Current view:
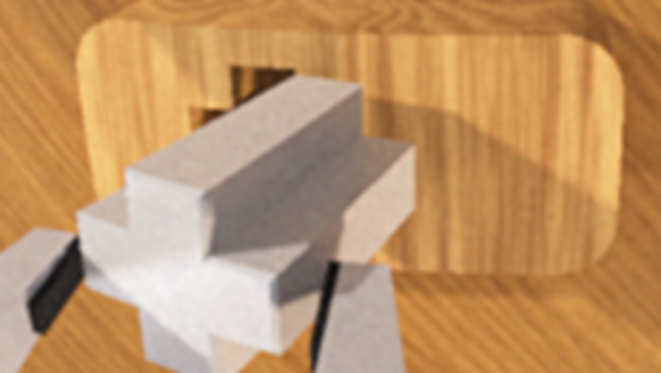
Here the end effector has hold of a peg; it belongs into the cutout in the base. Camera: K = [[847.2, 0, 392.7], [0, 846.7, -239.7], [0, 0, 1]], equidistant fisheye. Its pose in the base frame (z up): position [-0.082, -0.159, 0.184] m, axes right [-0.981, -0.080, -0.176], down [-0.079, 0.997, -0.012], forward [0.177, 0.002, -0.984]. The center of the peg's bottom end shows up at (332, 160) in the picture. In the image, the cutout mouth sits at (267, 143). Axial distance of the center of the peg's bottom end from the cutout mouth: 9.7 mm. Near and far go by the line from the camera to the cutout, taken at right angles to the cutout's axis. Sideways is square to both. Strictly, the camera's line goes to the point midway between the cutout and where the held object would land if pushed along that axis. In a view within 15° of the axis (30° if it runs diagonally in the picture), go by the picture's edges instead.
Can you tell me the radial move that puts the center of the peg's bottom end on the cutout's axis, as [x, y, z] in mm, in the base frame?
[16.0, 3.9, 0.0]

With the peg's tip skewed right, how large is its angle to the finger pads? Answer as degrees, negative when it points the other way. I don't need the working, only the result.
18.4

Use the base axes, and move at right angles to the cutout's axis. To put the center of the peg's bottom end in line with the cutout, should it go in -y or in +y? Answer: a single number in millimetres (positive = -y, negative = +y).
-3.9

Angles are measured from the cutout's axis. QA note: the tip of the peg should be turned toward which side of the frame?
Left

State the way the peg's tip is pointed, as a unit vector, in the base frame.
[-0.20, 0.03, -0.98]

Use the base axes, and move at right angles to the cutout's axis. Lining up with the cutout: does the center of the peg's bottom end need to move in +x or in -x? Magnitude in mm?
+x, 16.0 mm

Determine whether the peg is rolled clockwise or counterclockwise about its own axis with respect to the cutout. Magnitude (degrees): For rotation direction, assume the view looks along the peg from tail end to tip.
Clockwise, 1.8°

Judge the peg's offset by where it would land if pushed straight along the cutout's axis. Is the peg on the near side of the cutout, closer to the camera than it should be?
Yes

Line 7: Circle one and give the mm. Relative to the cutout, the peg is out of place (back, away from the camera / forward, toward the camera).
Forward, toward the camera, 10.7 mm
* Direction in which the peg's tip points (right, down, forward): [0.37, 0.06, 0.93]
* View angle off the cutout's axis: 31.2°
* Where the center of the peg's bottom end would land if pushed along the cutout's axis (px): (343, 140)
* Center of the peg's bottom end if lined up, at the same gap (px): (252, 162)
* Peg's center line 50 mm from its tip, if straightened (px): (246, 303)
